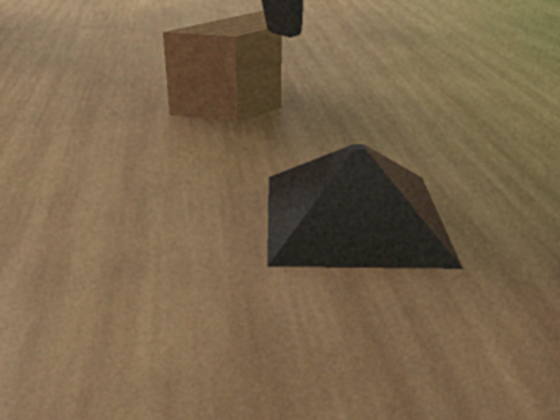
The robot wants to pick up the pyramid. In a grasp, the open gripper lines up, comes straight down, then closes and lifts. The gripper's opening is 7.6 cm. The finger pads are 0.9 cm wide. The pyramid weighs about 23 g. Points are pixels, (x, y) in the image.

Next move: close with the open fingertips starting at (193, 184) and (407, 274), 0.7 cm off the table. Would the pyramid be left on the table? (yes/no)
yes
